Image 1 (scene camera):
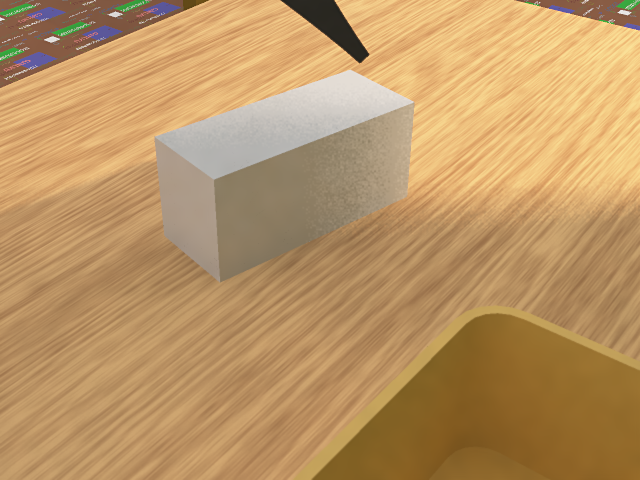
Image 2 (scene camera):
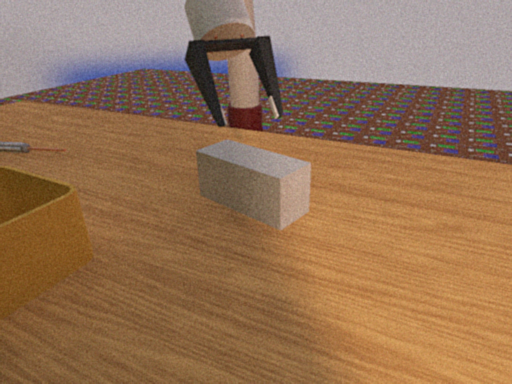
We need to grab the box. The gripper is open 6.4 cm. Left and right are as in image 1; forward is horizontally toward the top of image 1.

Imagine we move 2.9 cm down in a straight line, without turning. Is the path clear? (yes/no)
yes
